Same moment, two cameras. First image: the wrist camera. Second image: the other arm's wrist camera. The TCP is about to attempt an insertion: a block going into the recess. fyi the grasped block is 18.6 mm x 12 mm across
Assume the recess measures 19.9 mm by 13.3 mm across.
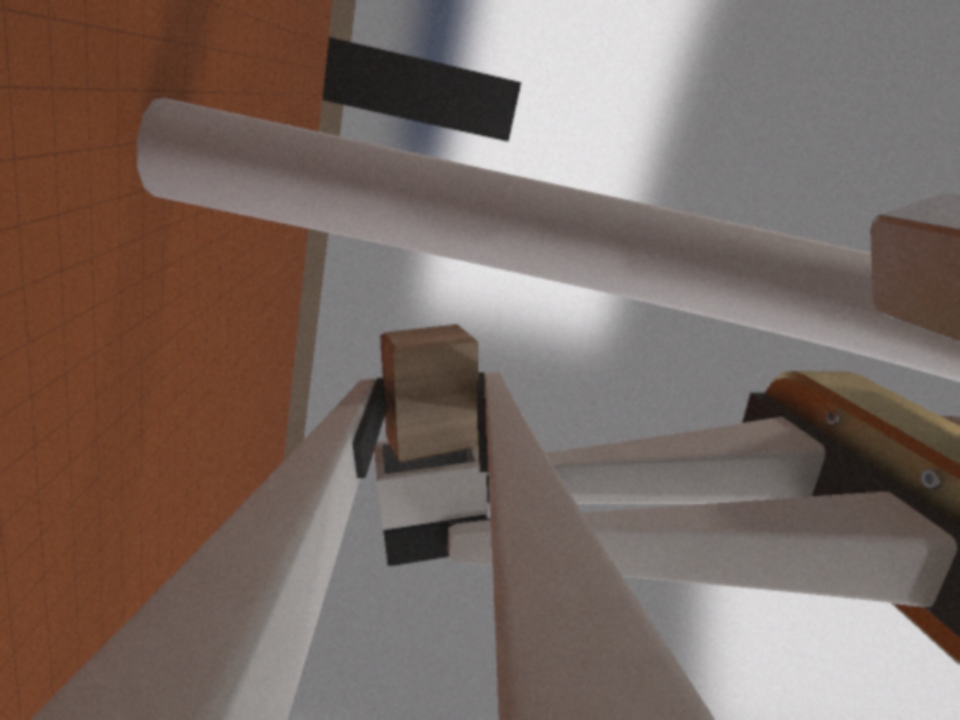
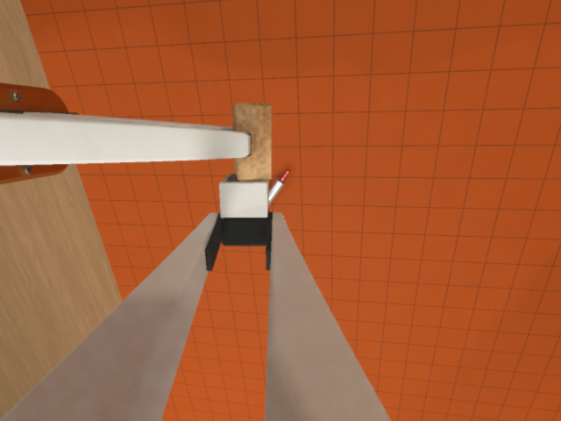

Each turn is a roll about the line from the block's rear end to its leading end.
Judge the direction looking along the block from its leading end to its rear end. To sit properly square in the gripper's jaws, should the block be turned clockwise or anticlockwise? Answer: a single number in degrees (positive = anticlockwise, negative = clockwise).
21
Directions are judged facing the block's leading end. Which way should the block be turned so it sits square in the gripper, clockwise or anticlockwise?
anticlockwise
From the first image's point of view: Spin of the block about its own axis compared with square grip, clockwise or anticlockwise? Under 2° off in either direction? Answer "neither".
anticlockwise
